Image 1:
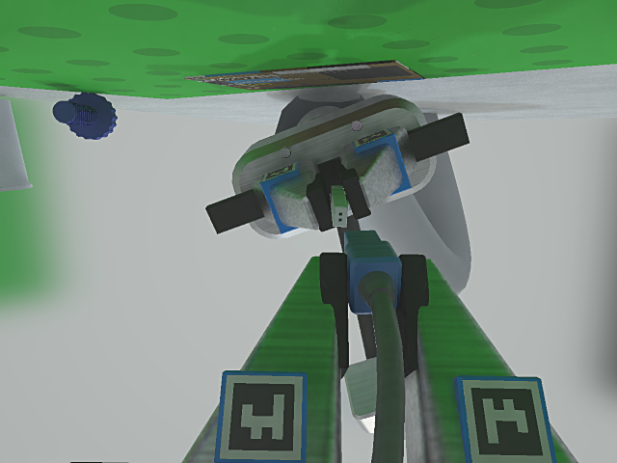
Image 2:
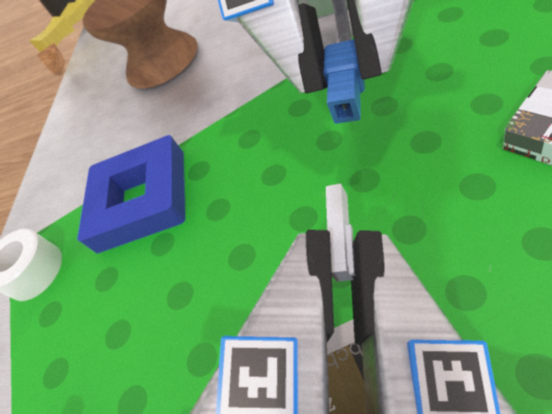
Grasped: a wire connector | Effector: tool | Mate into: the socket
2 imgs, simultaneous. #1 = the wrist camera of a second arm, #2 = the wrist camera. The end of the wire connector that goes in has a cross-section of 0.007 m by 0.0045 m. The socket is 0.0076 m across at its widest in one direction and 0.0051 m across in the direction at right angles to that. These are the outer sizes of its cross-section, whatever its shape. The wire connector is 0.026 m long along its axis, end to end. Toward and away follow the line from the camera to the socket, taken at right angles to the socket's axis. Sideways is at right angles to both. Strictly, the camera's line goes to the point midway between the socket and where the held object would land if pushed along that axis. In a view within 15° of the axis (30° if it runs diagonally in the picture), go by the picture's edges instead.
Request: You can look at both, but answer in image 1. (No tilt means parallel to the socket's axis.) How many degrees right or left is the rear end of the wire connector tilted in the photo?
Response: 3.6° right.
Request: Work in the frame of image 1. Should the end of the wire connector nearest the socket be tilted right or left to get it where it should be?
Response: right
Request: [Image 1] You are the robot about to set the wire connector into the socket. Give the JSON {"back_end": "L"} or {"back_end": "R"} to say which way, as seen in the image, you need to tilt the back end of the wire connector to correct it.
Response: {"back_end": "L"}
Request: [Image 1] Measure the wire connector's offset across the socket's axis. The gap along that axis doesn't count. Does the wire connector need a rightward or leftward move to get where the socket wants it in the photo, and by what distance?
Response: Rightward, 1.6 mm
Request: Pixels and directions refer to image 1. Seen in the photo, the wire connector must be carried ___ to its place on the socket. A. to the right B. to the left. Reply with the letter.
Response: A
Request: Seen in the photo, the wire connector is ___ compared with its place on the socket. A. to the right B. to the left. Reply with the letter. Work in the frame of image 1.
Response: B
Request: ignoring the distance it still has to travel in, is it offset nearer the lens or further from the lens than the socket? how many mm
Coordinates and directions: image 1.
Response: nearer the lens, 1.8 mm
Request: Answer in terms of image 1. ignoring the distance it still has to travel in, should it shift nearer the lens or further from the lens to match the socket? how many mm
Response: further from the lens, 1.8 mm
